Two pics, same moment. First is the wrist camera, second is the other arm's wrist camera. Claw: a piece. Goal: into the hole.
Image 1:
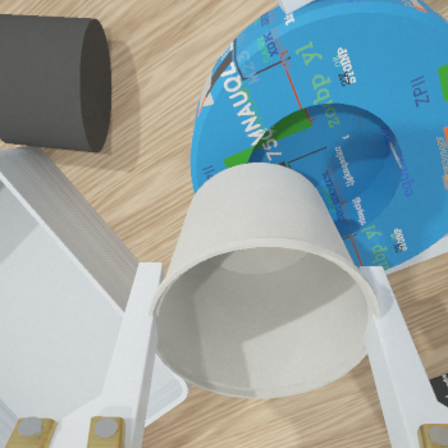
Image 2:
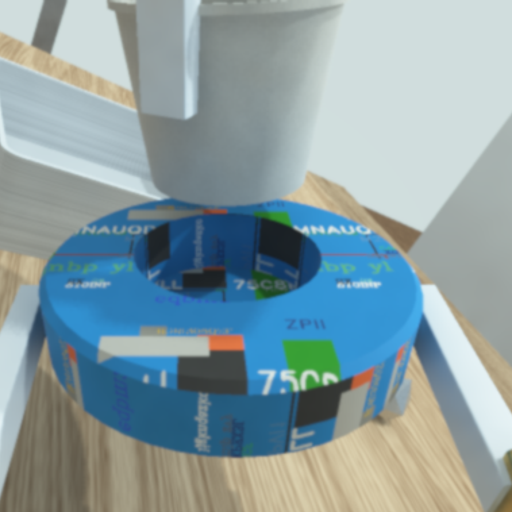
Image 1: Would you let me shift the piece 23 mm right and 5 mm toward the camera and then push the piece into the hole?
No. Tilt the piece's back end 2 deg toward the camera, pivoting on its leading end. Then make that move, and slide it straight in.

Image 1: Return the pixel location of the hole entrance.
(322, 179)

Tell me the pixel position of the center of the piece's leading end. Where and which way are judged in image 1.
(255, 223)

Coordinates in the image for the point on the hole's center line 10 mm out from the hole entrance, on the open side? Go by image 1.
(326, 195)

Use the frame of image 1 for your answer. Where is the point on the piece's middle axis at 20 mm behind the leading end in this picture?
(258, 265)

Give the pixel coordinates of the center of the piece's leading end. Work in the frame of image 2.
(228, 176)

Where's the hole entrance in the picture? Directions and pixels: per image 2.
(227, 251)

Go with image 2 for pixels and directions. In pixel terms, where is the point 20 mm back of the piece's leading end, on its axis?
(228, 104)

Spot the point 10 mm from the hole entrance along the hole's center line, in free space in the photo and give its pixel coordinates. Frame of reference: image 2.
(228, 217)

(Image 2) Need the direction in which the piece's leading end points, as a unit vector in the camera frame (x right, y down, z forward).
[0.04, 0.82, 0.57]

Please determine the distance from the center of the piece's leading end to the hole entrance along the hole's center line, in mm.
12

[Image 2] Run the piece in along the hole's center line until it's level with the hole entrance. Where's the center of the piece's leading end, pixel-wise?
(226, 215)

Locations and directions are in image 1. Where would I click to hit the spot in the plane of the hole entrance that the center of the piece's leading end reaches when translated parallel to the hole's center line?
(254, 202)

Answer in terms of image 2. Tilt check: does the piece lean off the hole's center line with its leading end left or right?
right

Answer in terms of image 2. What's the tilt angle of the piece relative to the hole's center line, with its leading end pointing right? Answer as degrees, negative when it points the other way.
2
